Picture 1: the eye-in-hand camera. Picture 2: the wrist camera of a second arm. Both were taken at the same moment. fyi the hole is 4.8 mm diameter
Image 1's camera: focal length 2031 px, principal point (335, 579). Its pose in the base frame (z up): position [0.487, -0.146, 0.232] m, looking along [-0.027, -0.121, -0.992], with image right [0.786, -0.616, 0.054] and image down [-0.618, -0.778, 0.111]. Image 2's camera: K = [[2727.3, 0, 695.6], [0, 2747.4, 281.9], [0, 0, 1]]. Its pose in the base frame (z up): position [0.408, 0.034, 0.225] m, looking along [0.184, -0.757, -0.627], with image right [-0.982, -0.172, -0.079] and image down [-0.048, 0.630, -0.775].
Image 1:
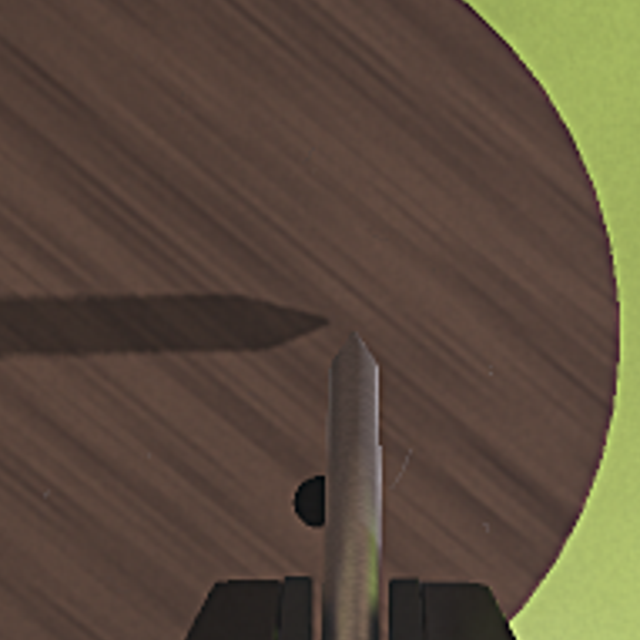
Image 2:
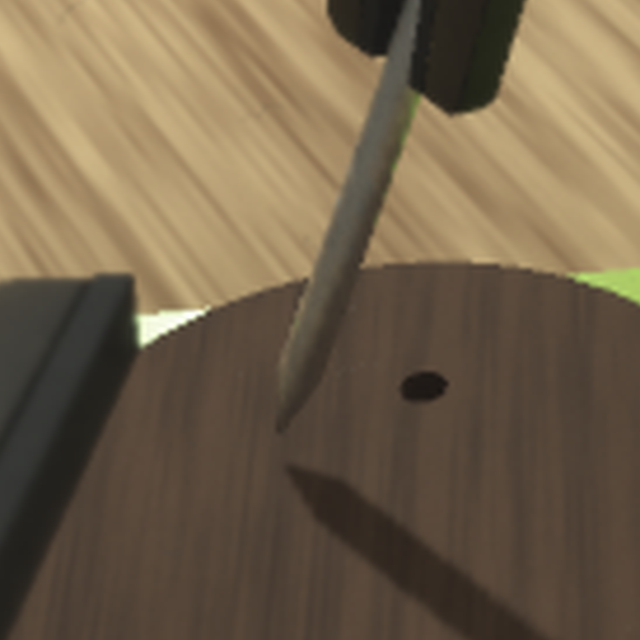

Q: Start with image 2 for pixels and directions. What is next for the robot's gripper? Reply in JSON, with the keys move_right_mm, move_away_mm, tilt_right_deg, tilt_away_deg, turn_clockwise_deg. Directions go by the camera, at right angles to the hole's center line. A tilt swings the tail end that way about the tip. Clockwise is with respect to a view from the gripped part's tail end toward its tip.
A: {"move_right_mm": 14.8, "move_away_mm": 4.7, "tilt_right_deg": -29, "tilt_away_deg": -13, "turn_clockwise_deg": 0}
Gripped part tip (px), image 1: (354, 334)
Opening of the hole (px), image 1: (320, 502)
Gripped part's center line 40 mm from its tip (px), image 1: (351, 609)
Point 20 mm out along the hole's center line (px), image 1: (331, 520)
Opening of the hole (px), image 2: (423, 387)
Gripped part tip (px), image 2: (279, 433)
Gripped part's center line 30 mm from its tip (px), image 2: (375, 157)
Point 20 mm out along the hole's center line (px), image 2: (394, 229)
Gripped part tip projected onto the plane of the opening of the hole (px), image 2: (283, 449)
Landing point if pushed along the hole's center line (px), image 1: (352, 334)

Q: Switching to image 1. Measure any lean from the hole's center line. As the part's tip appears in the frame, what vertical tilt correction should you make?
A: Tip tilted down

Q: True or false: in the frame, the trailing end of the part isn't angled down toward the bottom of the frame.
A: False
